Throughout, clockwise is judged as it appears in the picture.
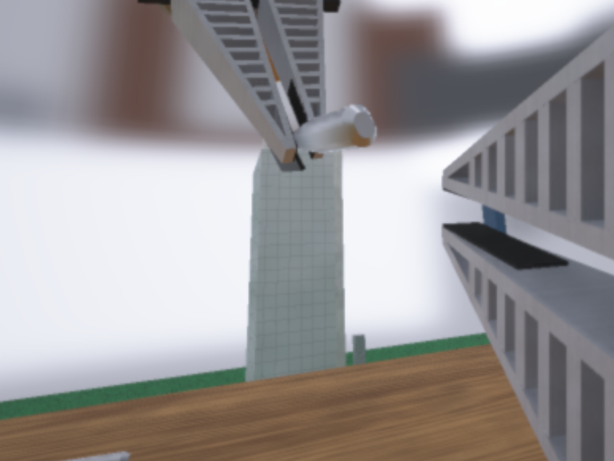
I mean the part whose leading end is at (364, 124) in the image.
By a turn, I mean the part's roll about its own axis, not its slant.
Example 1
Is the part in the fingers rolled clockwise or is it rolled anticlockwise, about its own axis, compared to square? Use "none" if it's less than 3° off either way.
Anticlockwise
